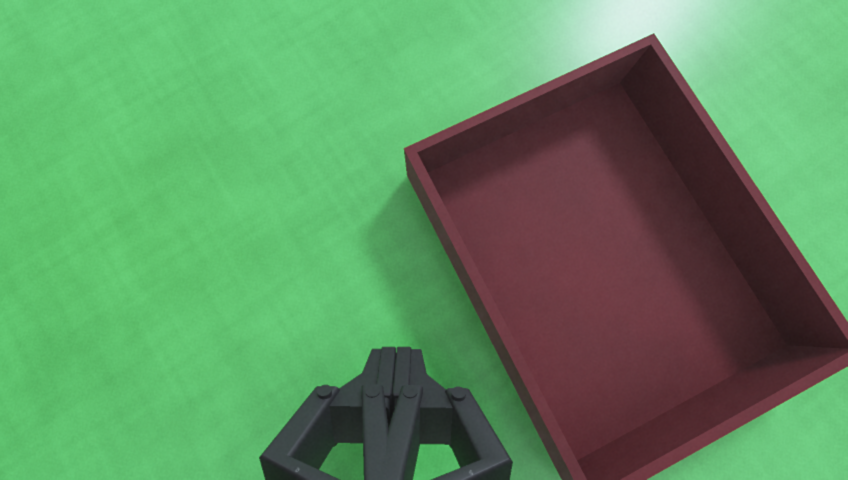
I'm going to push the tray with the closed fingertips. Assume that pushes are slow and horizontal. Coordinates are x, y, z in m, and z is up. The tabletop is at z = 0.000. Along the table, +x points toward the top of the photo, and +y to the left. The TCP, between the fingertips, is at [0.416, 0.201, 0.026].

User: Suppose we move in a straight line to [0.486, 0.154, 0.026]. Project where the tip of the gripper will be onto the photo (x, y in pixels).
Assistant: [515, 184]

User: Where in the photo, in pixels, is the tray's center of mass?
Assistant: [601, 255]

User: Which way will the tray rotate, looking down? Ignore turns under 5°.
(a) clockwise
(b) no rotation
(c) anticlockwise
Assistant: a
